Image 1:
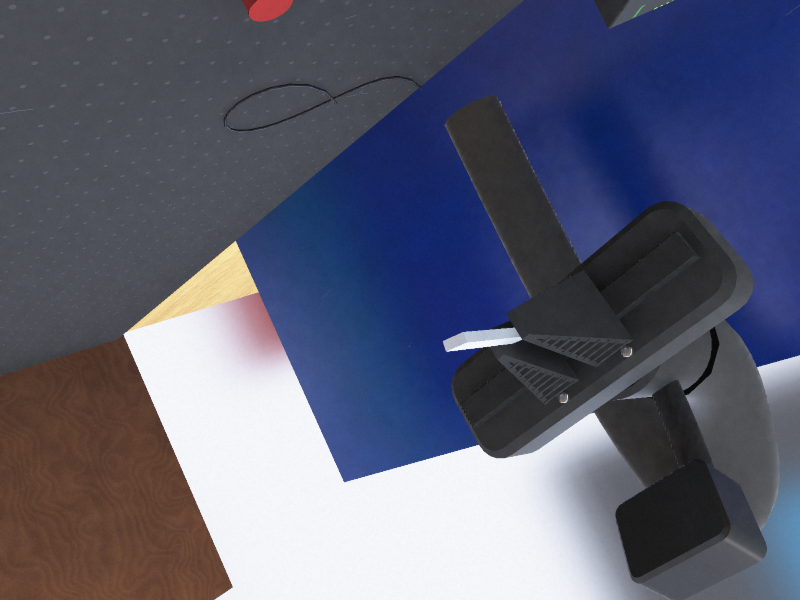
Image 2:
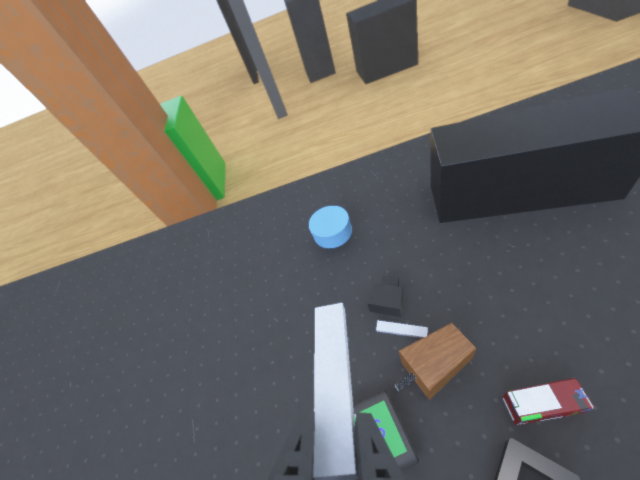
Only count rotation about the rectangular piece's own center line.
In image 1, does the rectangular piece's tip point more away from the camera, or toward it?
toward
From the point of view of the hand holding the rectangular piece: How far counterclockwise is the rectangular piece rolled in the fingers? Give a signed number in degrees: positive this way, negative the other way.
16
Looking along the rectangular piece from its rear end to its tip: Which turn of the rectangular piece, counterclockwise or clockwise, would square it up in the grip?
clockwise
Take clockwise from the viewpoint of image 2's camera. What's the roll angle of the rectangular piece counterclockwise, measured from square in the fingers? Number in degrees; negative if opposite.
16
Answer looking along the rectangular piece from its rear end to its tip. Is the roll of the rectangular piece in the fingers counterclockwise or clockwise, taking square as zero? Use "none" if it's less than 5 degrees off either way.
counterclockwise
